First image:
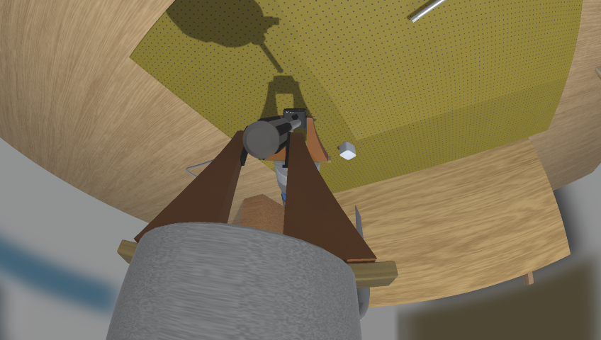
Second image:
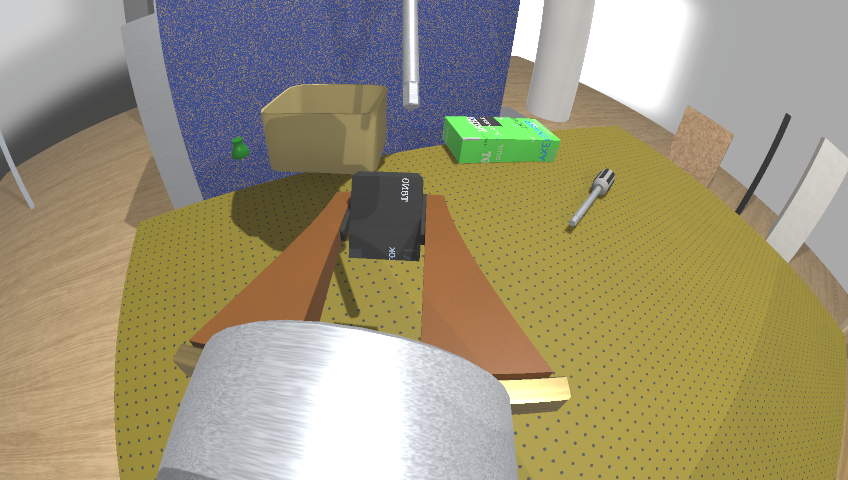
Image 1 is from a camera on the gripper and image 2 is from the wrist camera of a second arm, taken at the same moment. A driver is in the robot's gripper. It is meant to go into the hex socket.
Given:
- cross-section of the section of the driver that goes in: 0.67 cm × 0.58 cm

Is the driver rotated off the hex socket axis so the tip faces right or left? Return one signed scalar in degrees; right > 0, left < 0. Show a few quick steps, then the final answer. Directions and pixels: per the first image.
Tip at (298, 122)
50 mm back along its center line: (289, 126)
If it were straight, that would be at (293, 130)
The difference has a component of 4.6 px left
At about 1.29 px/mm, that's 4.6 / 1.29 = 3.6 mm
Its rear end leans asin(3.6 / 50) = 4° that way, so its tip points right
Answer: 4

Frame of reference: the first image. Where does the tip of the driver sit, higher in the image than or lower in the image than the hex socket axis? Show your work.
Tip at (298, 122), hex socket at (294, 116)
Gap along the axis ≈ 27.8 mm
Pushed straight in, it lands at (299, 119)
Its miss has a component of 2.7 px down in the image
Scale that way ≈ 0.9 px/mm
Offset = 2.7 / 0.9 = 3.0 mm
Answer: lower

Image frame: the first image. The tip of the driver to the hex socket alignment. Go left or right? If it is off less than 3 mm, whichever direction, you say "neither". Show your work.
Tip at (298, 122), hex socket at (294, 116)
Gap along the axis ≈ 27.8 mm
Pushed straight in, it lands at (299, 119)
Its miss has a component of 5.0 px right
Scale that way ≈ 0.91 px/mm
Offset = 5.0 / 0.91 = 5.5 mm
Answer: left

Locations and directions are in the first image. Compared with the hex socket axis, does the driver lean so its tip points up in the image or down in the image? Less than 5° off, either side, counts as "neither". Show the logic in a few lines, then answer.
Tip at (298, 122)
50 mm back along its center line: (289, 126)
If it were straight, that would be at (293, 130)
The difference has a component of 3.8 px up in the image
At about 1.27 px/mm, that's 3.8 / 1.27 = 3.0 mm
Its rear end leans asin(3.0 / 50) = 3° that way, so its tip points down in the image
Answer: neither

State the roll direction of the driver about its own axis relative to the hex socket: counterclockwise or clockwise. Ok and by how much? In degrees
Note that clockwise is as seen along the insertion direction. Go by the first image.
Unclear from this view: somewhere between 8° clockwise and 31° counterclockwise. A closer look or another angle would help.
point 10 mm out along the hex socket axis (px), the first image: (294, 117)
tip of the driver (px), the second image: (411, 107)
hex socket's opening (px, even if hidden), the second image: (393, 176)
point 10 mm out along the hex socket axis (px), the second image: (395, 151)
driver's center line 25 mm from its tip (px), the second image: (410, 54)
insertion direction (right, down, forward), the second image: [-0.05, 1.00, 0.06]
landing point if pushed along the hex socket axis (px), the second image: (407, 175)

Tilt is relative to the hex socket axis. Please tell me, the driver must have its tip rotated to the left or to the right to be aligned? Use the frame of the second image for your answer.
To the left.

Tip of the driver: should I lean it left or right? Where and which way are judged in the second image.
Left.
